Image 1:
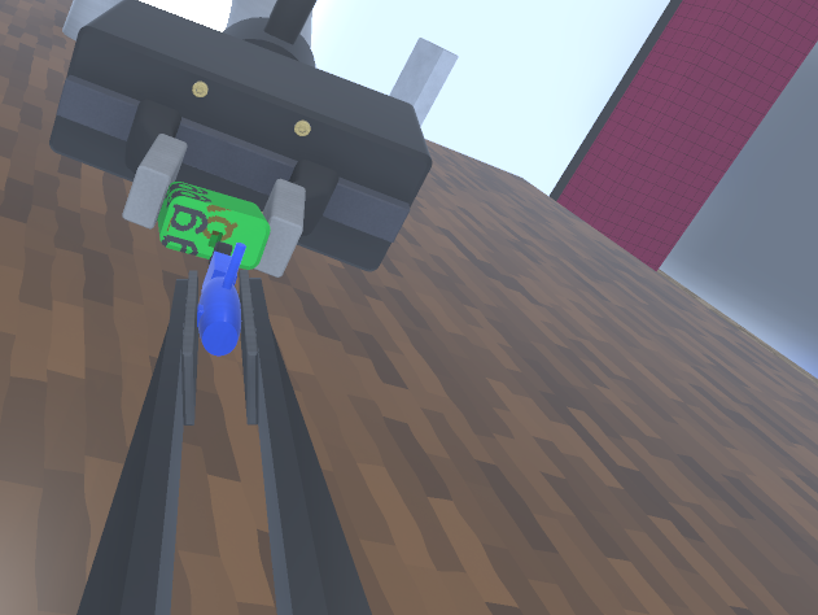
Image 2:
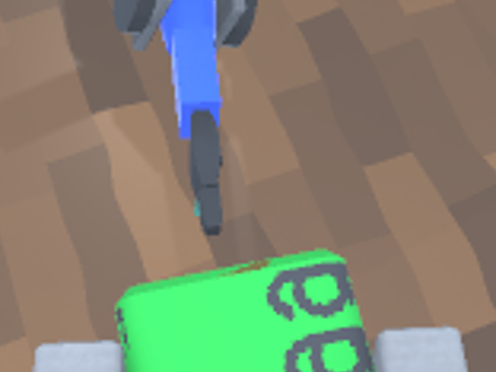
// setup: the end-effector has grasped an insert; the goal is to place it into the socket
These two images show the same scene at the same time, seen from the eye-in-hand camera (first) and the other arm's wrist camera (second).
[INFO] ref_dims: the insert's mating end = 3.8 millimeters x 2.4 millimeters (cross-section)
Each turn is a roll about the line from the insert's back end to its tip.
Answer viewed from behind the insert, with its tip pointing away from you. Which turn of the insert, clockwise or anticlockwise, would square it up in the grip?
anticlockwise
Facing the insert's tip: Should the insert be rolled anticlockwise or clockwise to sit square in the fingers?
clockwise
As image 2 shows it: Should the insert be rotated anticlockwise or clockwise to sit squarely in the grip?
clockwise
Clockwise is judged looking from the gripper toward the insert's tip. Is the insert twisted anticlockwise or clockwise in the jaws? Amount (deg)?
clockwise, 19°
